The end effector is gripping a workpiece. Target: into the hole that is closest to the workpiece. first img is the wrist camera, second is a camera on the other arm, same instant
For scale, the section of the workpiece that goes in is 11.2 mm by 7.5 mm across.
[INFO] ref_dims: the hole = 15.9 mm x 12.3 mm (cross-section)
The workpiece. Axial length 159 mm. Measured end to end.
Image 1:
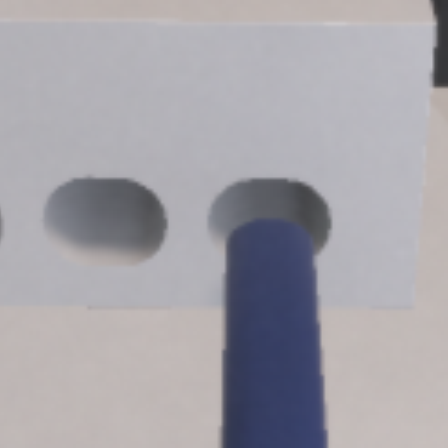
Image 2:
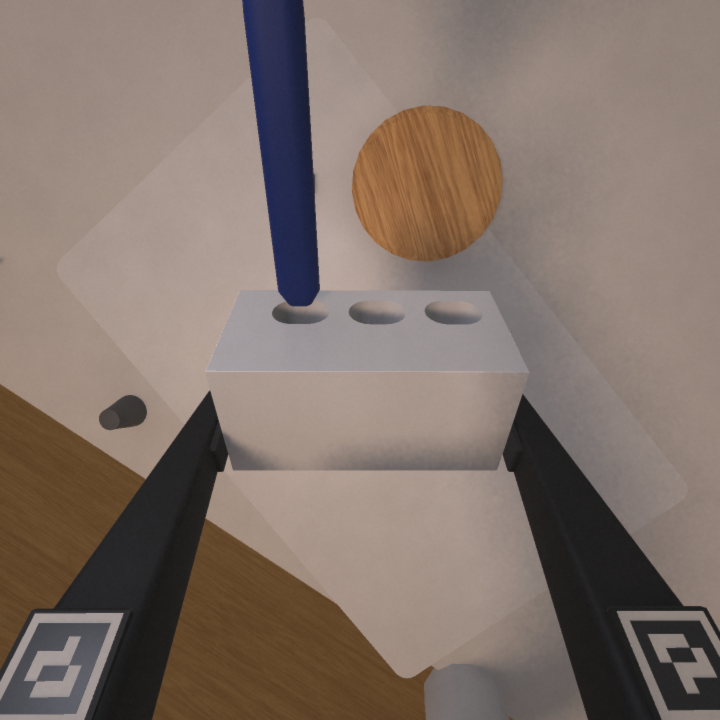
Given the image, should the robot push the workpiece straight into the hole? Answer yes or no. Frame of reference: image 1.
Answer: Yes. It's lined up and straight, so guide it straight in.
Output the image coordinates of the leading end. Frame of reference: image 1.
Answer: (269, 235)
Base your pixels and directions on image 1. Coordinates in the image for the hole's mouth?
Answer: (269, 224)
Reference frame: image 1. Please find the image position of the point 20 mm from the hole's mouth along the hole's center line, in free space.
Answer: (271, 301)
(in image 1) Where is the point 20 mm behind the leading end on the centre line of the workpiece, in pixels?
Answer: (271, 313)
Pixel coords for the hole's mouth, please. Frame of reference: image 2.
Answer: (301, 311)
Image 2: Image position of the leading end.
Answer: (300, 302)
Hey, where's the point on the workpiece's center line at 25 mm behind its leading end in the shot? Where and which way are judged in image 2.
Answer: (291, 210)
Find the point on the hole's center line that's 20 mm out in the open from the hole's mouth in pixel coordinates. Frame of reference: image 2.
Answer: (294, 242)
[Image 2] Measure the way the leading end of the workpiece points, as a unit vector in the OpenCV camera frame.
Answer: [-0.01, 0.78, 0.62]
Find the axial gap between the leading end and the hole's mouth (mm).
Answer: 3 mm
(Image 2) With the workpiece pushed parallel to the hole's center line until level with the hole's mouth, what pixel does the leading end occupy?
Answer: (301, 311)
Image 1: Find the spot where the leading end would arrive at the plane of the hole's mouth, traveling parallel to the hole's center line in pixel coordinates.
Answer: (269, 224)
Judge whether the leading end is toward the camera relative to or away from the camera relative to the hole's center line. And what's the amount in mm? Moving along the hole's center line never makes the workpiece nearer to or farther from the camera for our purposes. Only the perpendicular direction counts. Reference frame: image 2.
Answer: 0 mm
